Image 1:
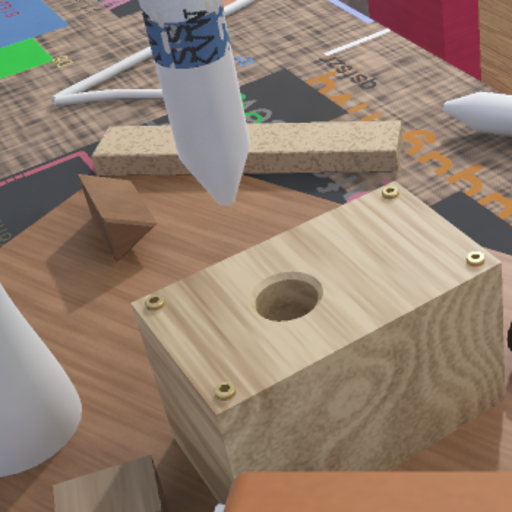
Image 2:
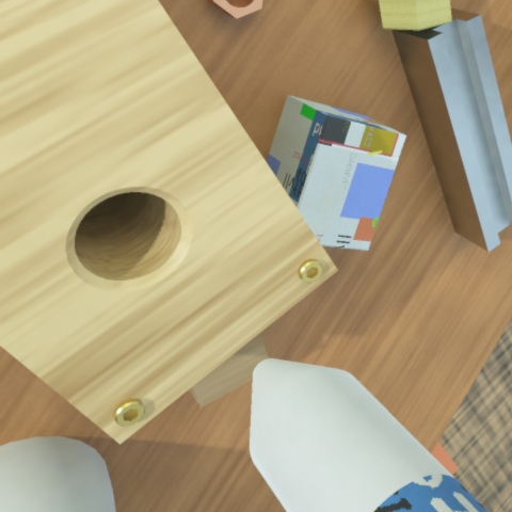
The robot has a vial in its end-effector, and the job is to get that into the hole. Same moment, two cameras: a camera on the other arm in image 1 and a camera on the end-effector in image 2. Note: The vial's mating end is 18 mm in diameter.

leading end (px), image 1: (226, 200)
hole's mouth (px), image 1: (285, 295)
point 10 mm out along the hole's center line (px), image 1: (280, 269)
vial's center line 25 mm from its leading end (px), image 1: (207, 118)
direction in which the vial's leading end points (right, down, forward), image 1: [0.06, 0.80, 0.60]
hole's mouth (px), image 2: (132, 239)
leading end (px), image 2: (266, 370)
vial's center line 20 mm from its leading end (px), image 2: (321, 436)
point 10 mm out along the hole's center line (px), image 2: (147, 259)
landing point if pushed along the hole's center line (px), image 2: (184, 271)
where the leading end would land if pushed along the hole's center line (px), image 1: (253, 320)
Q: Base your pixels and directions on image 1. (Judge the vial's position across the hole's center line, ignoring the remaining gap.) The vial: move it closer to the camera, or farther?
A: Farther
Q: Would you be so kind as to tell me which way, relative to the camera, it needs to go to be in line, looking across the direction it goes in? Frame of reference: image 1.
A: Away from the camera
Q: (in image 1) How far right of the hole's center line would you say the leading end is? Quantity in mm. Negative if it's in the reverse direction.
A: -10.5
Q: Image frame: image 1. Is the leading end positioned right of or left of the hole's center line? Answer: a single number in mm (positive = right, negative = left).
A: -10.5
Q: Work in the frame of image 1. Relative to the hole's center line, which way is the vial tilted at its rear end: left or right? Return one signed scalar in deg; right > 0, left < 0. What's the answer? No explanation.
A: 0
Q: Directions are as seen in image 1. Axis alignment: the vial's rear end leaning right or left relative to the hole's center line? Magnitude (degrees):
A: 0°
